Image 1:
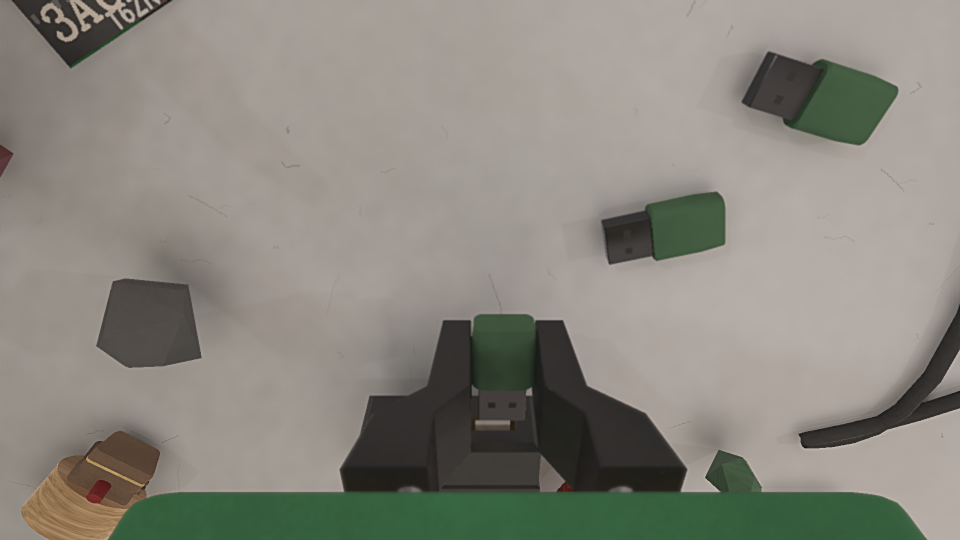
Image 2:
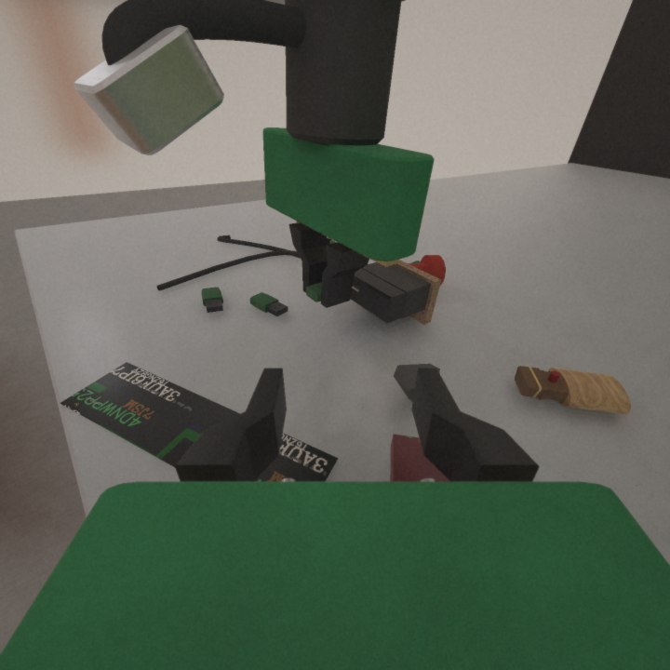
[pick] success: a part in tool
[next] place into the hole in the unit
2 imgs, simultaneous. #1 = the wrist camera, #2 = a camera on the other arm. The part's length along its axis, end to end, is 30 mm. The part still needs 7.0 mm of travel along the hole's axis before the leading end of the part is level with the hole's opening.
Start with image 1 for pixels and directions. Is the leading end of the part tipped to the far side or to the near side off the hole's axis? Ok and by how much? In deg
0.0°
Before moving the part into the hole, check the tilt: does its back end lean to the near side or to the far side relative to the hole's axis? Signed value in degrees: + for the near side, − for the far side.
0.0
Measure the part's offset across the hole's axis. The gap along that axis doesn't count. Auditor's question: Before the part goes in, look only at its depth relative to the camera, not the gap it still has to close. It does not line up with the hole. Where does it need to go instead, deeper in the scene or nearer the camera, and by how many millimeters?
Deeper in the scene, 3 mm
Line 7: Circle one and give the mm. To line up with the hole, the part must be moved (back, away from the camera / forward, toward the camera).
Back, away from the camera, 3 mm
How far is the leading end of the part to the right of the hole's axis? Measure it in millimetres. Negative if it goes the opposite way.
2
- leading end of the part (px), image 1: (501, 414)
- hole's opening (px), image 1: (492, 423)
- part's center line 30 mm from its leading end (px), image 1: (504, 323)
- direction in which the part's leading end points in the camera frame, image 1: [0.00, 0.85, 0.52]
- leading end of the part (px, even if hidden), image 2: (345, 284)
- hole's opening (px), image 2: (353, 288)
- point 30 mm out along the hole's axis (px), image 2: (321, 297)
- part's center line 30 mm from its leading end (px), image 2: (311, 294)
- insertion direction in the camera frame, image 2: [0.79, -0.30, 0.53]
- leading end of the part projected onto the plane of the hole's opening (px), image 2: (352, 282)
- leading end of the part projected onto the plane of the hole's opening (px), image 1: (500, 432)
